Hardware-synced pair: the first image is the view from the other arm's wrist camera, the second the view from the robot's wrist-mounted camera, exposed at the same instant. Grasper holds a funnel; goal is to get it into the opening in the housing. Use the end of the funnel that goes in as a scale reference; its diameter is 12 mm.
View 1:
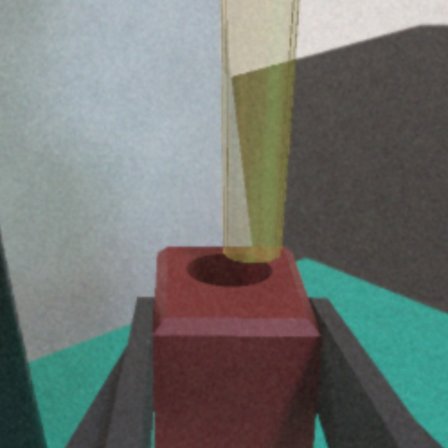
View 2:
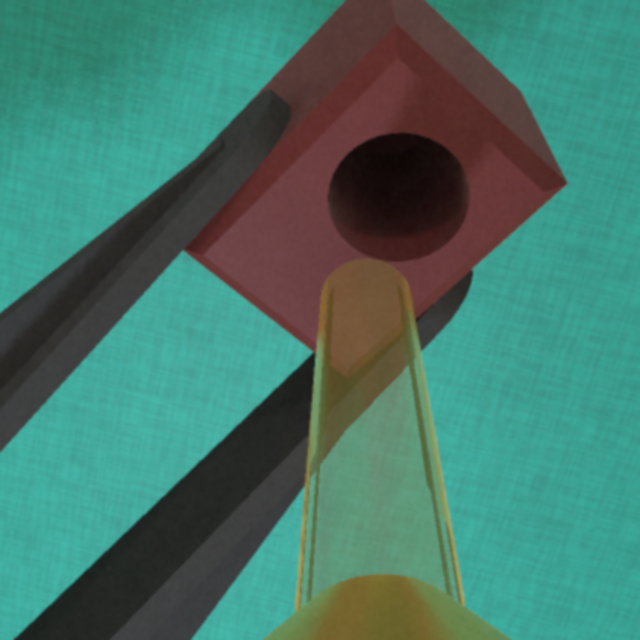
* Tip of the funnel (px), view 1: (251, 251)
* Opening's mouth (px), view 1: (228, 269)
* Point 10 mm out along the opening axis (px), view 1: (230, 217)
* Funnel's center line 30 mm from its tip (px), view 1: (257, 72)
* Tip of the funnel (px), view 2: (365, 298)
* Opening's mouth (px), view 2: (398, 199)
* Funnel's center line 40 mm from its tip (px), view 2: (378, 576)
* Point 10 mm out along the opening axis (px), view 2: (404, 240)
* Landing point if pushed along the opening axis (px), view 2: (364, 267)
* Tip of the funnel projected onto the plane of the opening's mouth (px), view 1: (250, 289)
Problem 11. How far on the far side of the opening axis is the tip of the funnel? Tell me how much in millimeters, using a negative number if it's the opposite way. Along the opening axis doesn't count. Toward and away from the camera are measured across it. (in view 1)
-8
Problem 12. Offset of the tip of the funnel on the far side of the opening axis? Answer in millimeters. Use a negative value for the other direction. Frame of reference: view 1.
-8
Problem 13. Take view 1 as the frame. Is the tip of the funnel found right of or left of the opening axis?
Right
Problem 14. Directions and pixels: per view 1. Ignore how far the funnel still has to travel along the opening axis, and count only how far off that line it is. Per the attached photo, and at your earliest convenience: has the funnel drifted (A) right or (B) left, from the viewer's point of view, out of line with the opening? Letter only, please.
A
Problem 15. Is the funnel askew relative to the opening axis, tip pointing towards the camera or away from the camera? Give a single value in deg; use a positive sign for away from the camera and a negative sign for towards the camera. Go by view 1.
0
